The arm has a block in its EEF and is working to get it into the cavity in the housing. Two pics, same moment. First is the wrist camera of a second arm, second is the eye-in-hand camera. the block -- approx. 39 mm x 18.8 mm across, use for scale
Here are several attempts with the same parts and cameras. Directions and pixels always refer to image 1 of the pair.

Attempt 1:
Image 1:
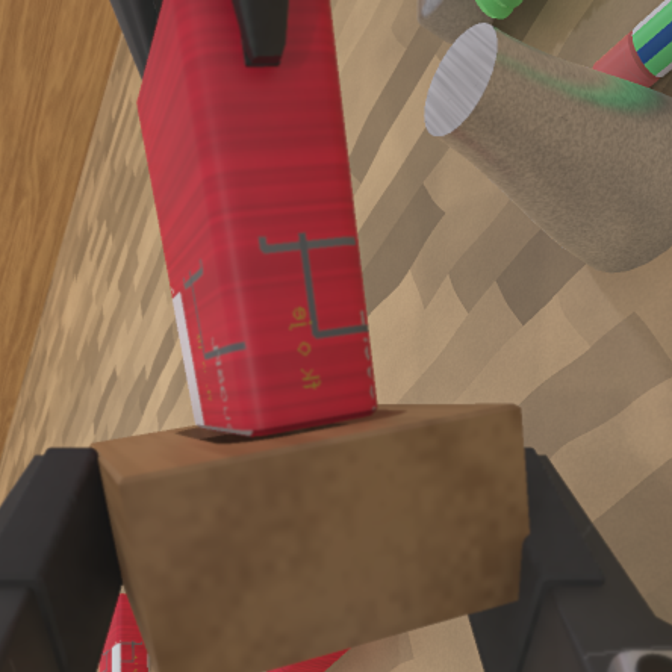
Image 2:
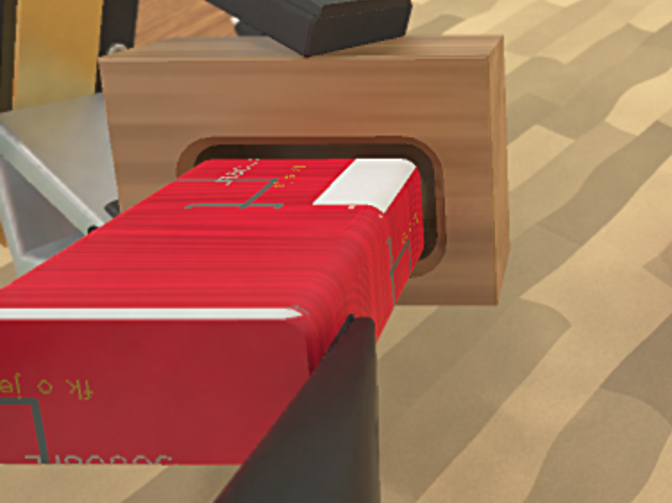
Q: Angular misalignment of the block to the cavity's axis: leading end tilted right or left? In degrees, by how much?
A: 0 degrees
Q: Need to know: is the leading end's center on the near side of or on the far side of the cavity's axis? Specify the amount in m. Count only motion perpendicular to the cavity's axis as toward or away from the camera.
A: 0.0000 m
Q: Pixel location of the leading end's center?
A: [275, 422]

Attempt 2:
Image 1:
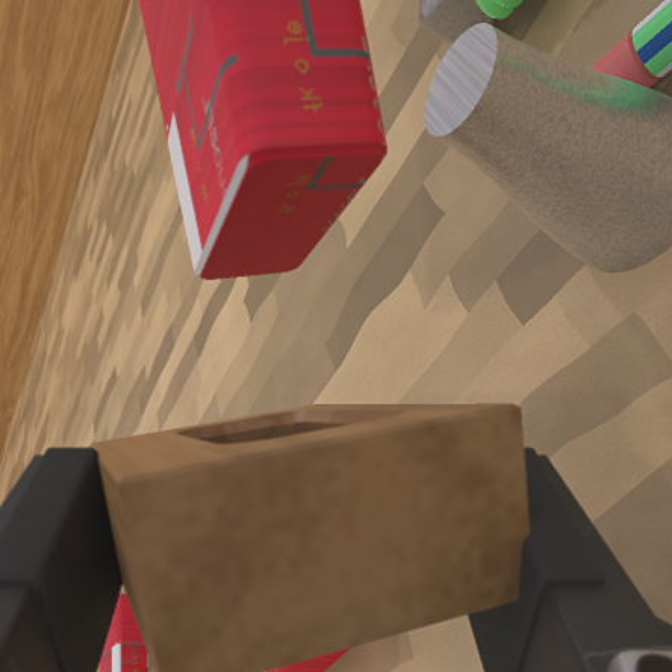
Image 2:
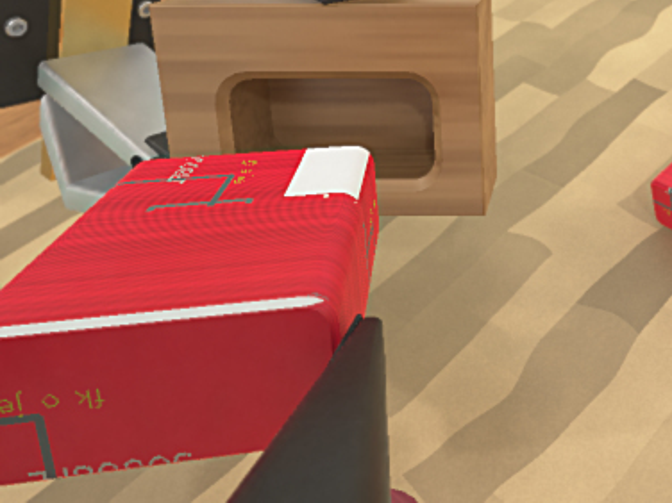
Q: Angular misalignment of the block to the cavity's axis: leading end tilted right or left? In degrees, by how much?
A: Right, 3 degrees
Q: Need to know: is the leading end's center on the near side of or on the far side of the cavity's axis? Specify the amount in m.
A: Near side, 0.0019 m
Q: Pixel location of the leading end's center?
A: [278, 227]

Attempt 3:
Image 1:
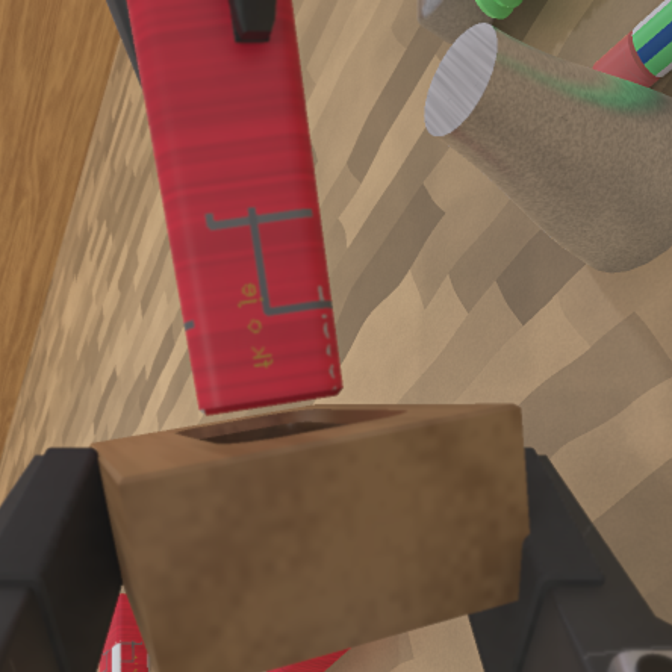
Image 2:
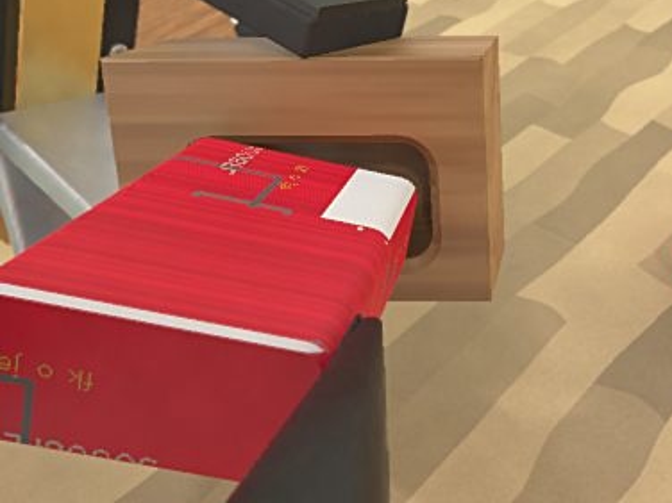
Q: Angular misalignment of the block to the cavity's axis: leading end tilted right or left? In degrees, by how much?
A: 0 degrees
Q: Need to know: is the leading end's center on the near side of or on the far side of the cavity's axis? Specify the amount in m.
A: Near side, 0.0008 m
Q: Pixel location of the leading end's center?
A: [267, 406]

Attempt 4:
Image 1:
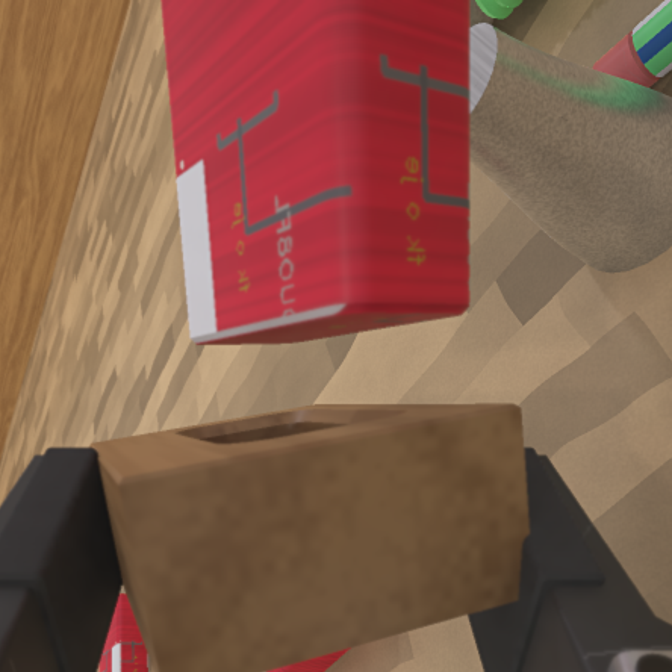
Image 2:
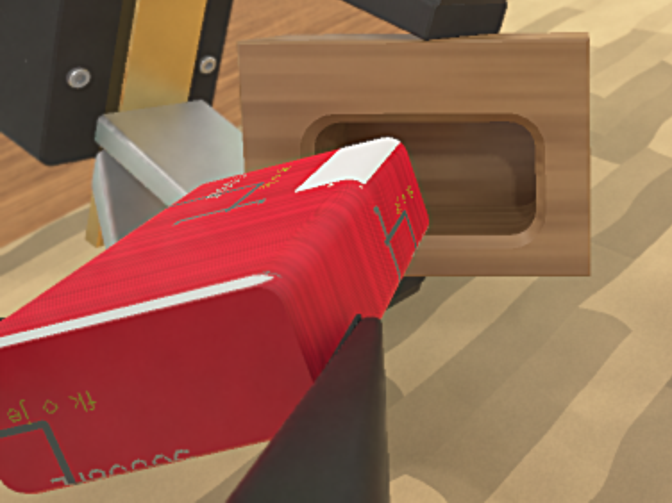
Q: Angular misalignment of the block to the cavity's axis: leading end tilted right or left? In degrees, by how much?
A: Left, 5 degrees
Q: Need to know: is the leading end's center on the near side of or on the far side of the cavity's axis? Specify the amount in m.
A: Near side, 0.0154 m
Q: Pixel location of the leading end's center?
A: [313, 331]

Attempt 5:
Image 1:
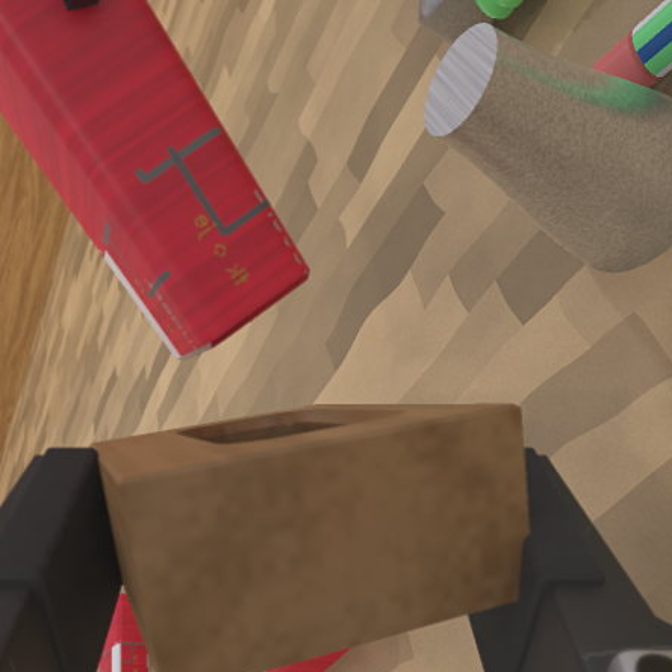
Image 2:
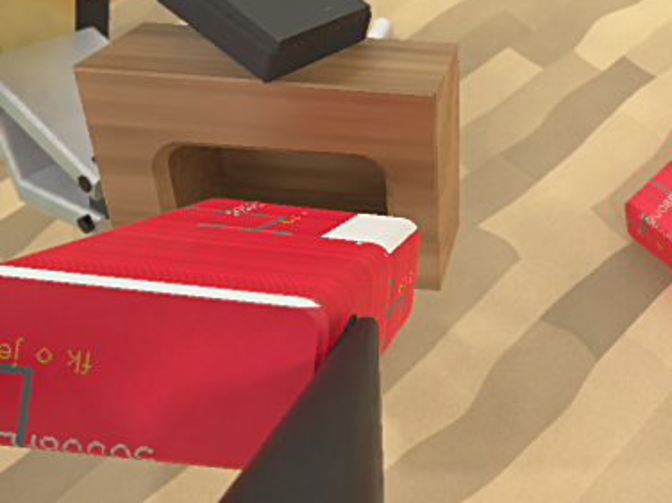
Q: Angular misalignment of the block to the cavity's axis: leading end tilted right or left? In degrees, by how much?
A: Right, 25 degrees
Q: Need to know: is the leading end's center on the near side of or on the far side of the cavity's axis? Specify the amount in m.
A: Far side, 0.0112 m
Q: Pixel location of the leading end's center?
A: [237, 324]
